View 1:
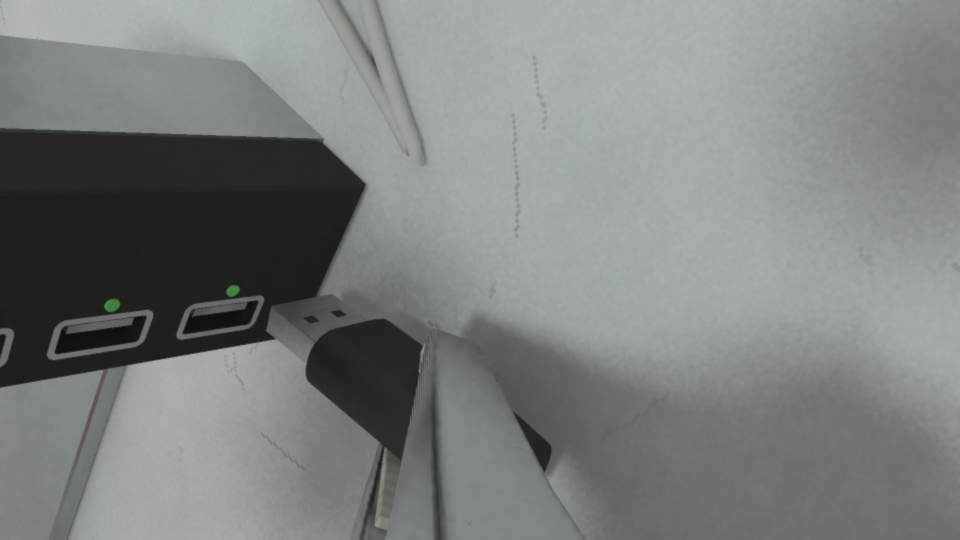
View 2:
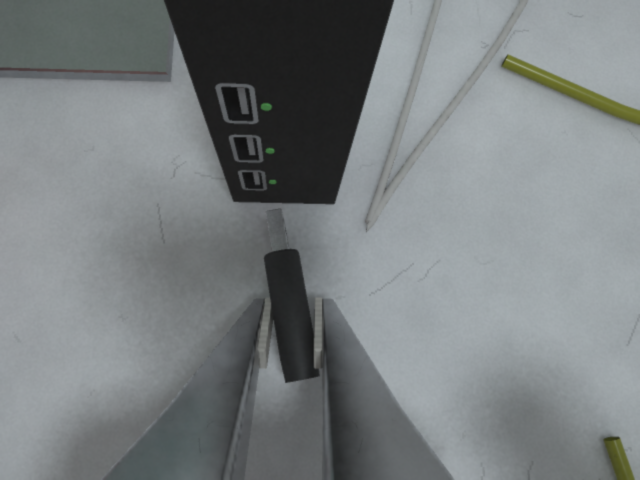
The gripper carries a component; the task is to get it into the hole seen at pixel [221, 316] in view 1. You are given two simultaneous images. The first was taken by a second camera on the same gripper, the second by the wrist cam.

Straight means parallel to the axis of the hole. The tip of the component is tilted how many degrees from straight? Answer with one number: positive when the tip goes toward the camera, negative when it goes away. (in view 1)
-8°
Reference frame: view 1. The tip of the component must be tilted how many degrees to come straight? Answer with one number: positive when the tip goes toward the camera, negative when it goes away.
+8°
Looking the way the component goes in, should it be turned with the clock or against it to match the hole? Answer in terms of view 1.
With it
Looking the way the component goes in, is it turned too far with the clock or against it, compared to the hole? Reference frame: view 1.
Against it
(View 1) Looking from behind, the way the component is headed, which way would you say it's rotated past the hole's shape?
Counterclockwise.
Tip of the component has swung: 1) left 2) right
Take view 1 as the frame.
1
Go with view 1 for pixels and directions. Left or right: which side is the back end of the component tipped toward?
Right
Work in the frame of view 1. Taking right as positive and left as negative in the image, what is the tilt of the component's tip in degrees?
-7°
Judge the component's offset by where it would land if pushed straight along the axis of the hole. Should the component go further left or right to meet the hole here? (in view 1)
left
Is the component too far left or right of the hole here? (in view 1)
right
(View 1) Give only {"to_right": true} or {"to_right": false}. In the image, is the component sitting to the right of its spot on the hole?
{"to_right": true}
